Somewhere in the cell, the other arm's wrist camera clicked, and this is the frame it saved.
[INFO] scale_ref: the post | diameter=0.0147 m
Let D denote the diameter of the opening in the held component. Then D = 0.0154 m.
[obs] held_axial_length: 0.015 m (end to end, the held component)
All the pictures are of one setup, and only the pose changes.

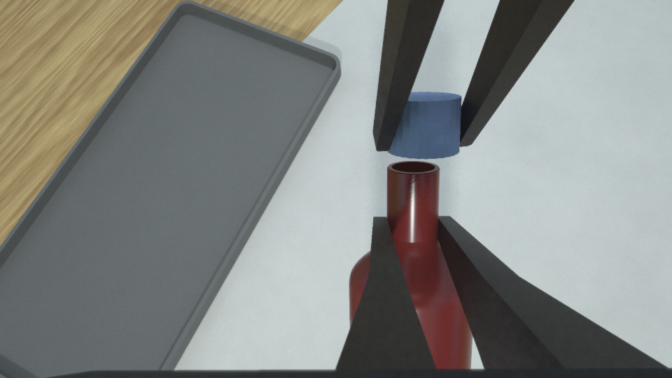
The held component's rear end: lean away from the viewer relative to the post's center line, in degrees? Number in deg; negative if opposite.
0

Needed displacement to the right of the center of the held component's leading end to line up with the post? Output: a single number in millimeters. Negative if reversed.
-2.5
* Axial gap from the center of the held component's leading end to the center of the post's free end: 5.3 mm

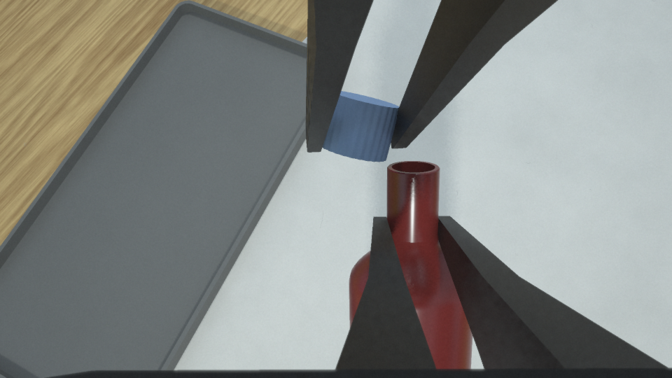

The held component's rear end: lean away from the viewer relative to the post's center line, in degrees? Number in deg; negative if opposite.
3

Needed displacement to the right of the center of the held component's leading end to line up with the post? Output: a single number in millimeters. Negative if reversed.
16.9
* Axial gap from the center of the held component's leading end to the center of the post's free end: 5.1 mm
